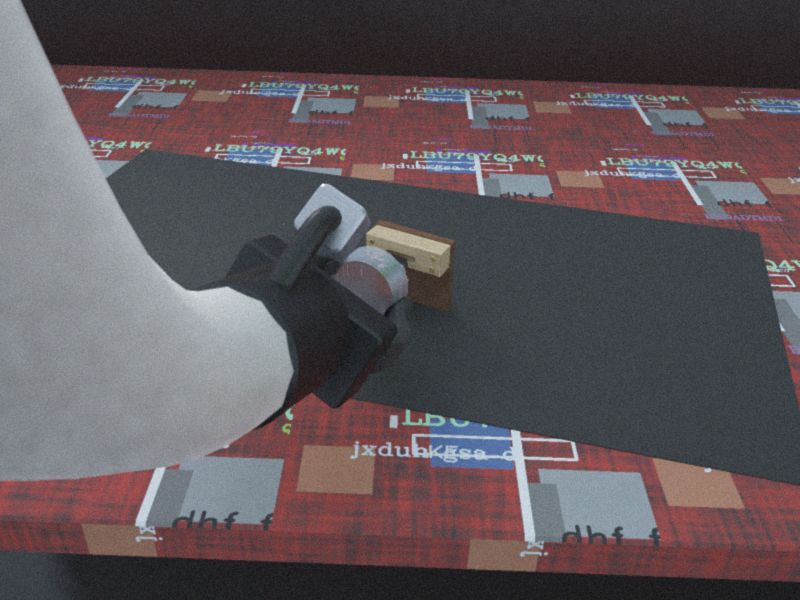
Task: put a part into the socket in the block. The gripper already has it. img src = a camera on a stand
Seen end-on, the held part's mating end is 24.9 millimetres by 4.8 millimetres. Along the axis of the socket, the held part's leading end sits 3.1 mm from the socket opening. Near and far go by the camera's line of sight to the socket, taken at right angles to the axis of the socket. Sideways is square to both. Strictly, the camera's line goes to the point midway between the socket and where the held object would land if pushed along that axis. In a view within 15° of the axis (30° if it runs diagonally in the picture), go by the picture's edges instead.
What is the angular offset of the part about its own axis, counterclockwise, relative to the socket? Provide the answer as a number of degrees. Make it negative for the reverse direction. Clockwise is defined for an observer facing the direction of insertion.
0
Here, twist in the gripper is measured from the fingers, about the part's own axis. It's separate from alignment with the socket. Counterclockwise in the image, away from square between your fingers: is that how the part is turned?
Yes
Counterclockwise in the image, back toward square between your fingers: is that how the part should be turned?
No
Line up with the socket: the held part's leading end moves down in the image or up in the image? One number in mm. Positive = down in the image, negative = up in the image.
-0.1
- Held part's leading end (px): x=398, y=257
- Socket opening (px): x=400, y=255
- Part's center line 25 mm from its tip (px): x=381, y=273
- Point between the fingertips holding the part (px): x=371, y=284
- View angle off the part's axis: 40°
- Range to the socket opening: 59.5 cm
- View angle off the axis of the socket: 40°
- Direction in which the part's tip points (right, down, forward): [0.47, -0.48, 0.74]
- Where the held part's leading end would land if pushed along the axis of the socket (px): x=400, y=256
